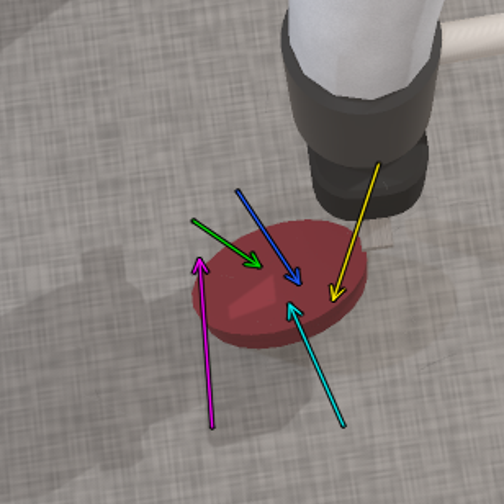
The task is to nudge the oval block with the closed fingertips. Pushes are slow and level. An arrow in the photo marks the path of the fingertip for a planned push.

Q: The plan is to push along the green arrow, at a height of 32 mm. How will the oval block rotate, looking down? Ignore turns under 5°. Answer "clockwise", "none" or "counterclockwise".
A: none
